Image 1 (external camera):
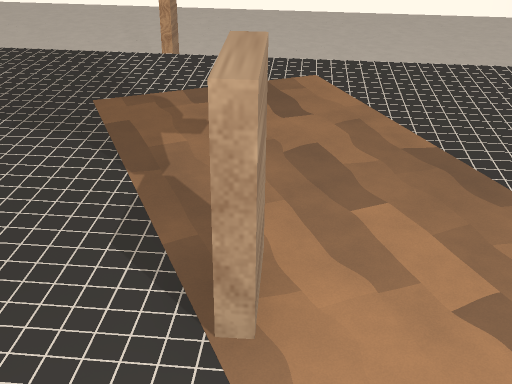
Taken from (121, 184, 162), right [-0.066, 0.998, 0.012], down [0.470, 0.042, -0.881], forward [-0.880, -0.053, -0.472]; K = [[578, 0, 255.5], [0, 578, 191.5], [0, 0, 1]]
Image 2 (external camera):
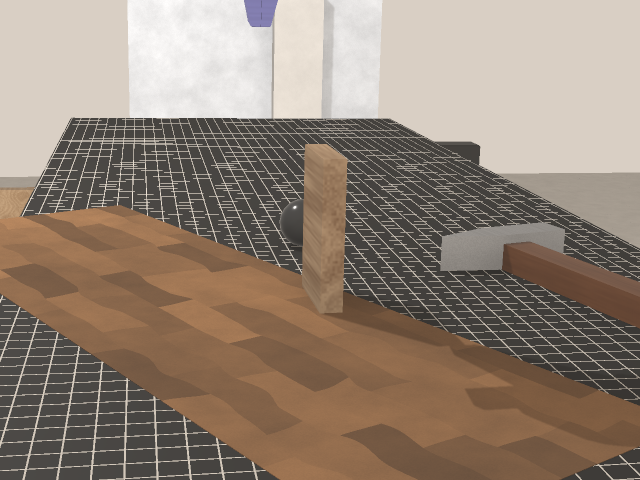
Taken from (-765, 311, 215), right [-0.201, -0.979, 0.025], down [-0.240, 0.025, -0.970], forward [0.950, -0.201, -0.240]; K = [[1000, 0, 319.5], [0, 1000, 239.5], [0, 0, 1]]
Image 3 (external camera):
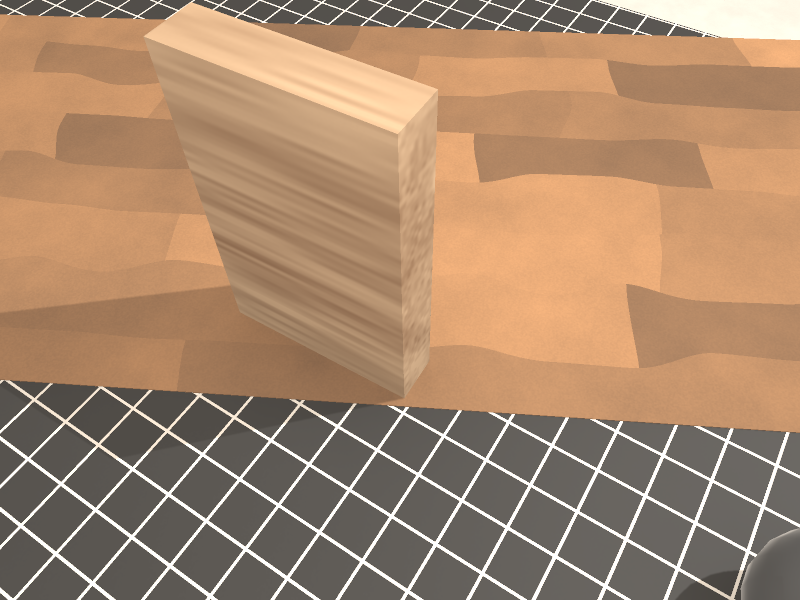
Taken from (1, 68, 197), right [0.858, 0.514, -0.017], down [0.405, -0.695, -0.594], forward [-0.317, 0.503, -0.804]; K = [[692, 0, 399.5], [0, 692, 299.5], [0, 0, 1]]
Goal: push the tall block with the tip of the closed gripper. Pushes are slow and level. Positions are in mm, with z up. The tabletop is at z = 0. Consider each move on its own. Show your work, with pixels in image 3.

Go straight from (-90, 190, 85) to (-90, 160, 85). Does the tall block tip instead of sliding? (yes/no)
Center of mass: (313, 229)
Path: (349, 86) to (281, 153)
The push is 85 mm up, and the edge of the base is 8 mm past the center of mass.
Tipping takes table friction over about 0.1, and most tables have more.
Answer: yes

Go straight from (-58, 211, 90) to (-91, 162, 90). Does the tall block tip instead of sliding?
Center of mass: (313, 229)
Path: (498, 62) to (279, 130)
The push is 90 mm up, and the edge of the base is 9 mm past the center of mass.
Tipping takes table friction over about 0.1, and most tables have more.
Answer: Yes.
